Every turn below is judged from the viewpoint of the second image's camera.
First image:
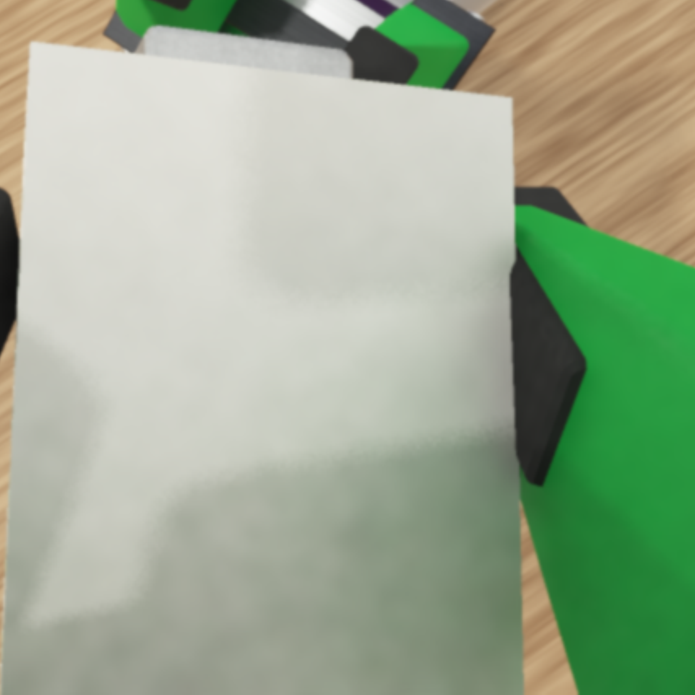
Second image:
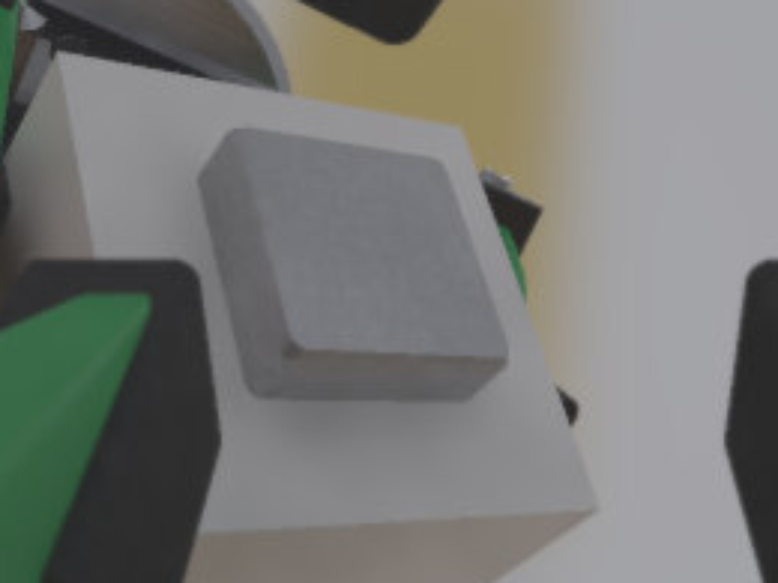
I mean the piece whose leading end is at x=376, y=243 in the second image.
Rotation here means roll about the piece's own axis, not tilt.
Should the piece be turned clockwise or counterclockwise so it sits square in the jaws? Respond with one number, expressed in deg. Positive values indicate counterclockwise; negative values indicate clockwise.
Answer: -18
